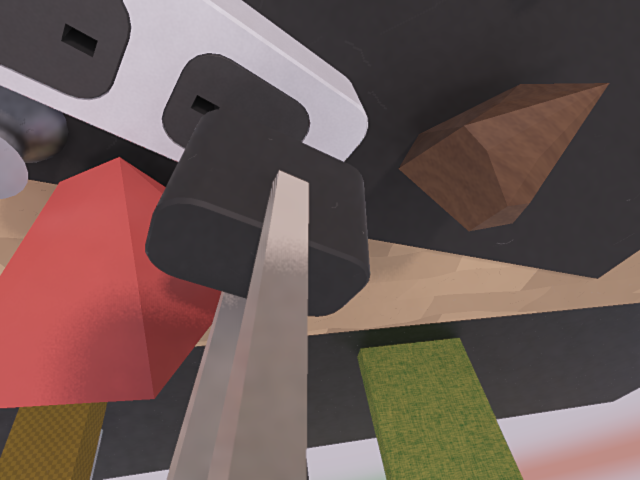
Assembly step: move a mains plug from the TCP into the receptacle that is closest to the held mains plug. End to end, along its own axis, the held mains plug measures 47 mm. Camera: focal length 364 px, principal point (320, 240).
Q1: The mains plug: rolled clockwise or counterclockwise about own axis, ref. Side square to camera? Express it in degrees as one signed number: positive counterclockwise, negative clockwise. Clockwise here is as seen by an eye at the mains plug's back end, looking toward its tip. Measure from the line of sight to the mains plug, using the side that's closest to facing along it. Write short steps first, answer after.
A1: Across its tip, its midline runs from (237, 118) to (327, 160)
Square to the camera, that would run from (234, 129) to (331, 151)
So it's rolled about 14° clockwise
Answer: -14

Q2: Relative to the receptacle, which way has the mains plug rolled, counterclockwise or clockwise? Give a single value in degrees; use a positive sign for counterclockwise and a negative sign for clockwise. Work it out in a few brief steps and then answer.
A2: Across its tip, its midline runs from (237, 118) to (327, 160)
Matched to the receptacle, that would run from (240, 112) to (322, 165)
So it's rolled about 10° counterclockwise
Answer: 10

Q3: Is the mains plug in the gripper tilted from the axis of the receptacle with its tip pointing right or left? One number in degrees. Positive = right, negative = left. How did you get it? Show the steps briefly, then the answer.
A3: Tip at (284, 140)
10 mm back along its center line: (280, 160)
If it were straight, that would be at (287, 160)
The difference has a component of 7.1 px left
At about 3.7 px/mm, that's 7.1 / 3.7 = 1.9 mm
Its back end leans asin(1.9 / 10) = 11° that way, so its tip points right
Answer: 11

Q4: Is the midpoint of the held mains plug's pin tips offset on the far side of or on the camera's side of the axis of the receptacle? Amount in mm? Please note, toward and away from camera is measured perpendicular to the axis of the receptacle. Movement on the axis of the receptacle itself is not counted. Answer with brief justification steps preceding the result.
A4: Tip at (284, 140), receptacle at (238, 125)
Gap along the axis ≈ 13.4 mm
Pushed straight in, it lands at (280, 116)
Its miss has a component of 6.7 px towards the camera
Scale that way ≈ 2.94 px/mm
Offset = 6.7 / 2.94 = 2.3 mm
Answer: camera's side, 2.3 mm

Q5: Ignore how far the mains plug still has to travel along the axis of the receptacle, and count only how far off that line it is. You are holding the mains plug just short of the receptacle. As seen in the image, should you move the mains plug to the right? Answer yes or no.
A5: No

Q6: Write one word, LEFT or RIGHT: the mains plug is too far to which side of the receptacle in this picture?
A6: RIGHT

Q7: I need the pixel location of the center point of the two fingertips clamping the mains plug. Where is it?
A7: (265, 222)

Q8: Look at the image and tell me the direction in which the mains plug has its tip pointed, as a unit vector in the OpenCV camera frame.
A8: [0.04, -0.74, 0.67]

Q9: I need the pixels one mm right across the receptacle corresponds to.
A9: 3.2

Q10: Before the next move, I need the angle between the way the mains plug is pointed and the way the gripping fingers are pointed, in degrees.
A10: 0 deg
